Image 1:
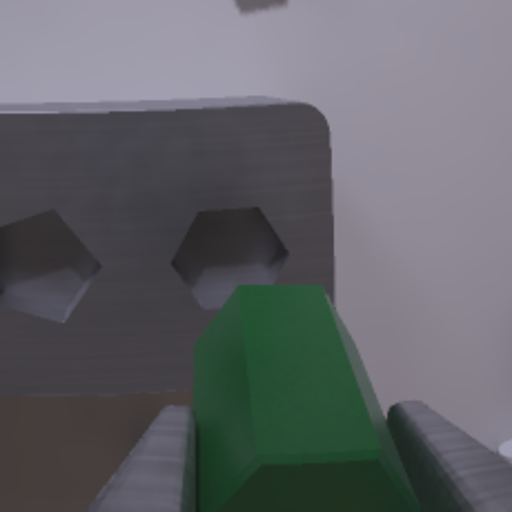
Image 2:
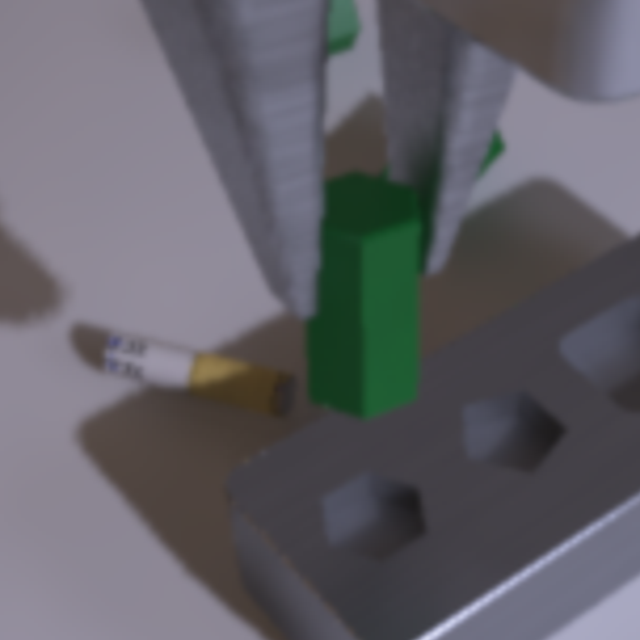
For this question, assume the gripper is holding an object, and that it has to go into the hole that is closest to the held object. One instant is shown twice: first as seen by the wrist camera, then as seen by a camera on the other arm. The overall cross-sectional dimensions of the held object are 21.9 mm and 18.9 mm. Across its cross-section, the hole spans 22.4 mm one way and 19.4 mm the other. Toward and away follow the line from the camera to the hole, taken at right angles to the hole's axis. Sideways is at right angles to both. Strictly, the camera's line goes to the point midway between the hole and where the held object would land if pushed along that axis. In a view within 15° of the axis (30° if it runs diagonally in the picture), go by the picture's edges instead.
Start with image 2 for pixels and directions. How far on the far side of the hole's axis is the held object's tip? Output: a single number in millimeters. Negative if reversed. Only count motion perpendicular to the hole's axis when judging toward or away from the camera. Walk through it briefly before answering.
Image 2: tip at [361, 384], hole at [374, 515]
Image 1: tip at [275, 342], hole at [230, 259]
Let g be the gap along the axis, d the offset away from image 2's camera, and s the offset to the right in image 2
s ≈ -1.4 mm
In image 2 it looks 23.2 mm out along the axis: 0.6 g + 0.8 d = 23.2
In image 1 it looks -0.7 mm across the axis (right is positive): -0.88 d - 0.47 s = -0.7
Solving: g = 36.6 mm, d = 1.5 mm
Final answer: 1.5

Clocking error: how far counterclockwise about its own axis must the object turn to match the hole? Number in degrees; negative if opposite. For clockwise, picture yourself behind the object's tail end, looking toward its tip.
4

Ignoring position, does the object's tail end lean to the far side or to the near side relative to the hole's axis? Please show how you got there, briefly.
If it were straight, the object would be seen about 42° from end-on
It's seen about 53° from end-on
Its tail end leans 53 - 42 = 11° to the far side, so its tip points to the near side
Final answer: Far side
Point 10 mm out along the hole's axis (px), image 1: [240, 274]
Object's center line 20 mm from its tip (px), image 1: [292, 431]
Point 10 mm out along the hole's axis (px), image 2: [373, 484]
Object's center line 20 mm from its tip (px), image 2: [359, 286]
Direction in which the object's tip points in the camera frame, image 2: [-0.04, 0.68, 0.73]
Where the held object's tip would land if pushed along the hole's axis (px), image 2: [367, 509]
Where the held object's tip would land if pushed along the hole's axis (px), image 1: [232, 269]
